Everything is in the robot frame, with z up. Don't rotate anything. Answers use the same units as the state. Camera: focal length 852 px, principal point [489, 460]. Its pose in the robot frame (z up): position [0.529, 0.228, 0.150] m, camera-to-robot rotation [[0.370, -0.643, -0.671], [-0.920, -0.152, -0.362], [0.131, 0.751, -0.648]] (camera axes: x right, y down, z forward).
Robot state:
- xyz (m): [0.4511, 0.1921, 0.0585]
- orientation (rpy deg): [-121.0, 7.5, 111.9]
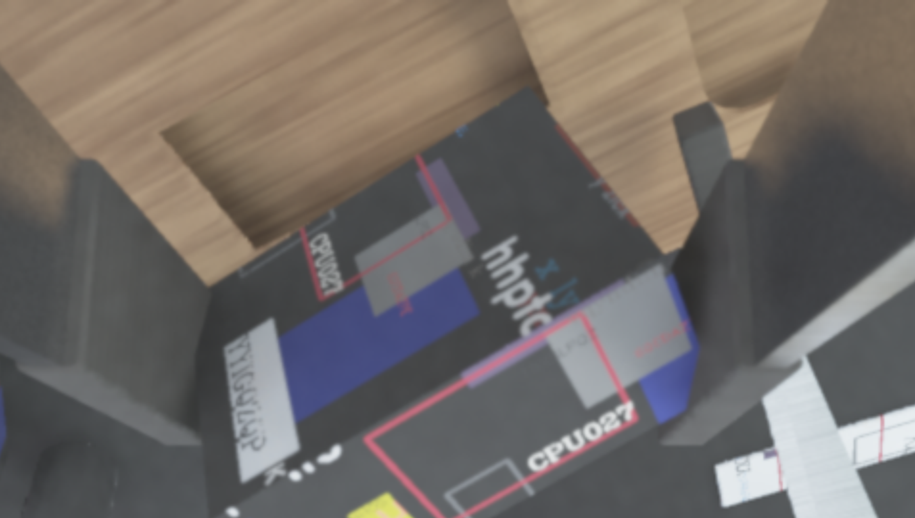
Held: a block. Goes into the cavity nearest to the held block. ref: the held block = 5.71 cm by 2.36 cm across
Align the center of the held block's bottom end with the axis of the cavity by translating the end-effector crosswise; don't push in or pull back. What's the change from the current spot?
[0.0048, 0.0061, 0.0000]
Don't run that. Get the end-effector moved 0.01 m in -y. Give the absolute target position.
[0.4511, 0.1821, 0.0585]
